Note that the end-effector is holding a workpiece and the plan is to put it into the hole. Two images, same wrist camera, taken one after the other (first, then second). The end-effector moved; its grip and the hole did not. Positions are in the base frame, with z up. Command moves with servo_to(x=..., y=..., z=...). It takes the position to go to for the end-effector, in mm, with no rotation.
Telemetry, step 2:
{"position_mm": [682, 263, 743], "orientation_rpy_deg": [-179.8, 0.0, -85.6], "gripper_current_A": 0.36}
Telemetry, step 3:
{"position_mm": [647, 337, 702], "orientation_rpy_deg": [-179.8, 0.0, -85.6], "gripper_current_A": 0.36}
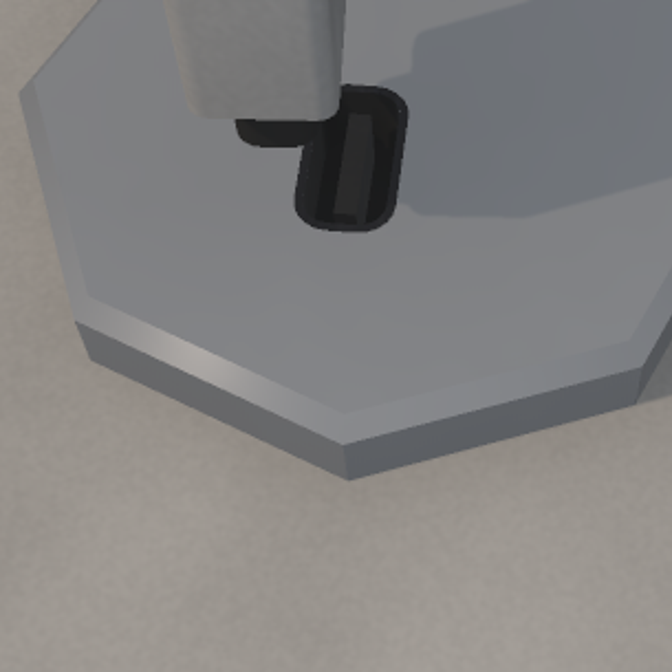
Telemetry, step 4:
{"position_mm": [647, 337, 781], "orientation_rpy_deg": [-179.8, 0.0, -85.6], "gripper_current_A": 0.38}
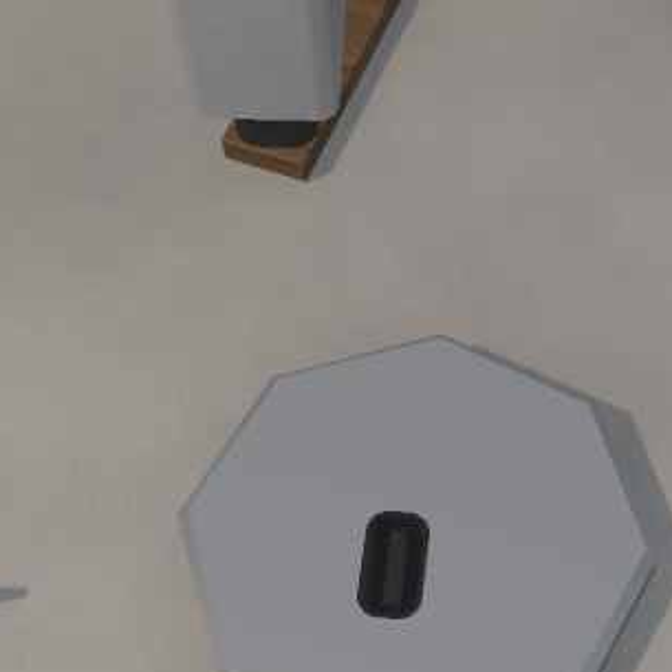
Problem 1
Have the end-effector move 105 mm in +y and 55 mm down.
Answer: servo_to(x=647, y=442, z=726)

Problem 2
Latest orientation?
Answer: [-179.8, 0.0, -85.6]
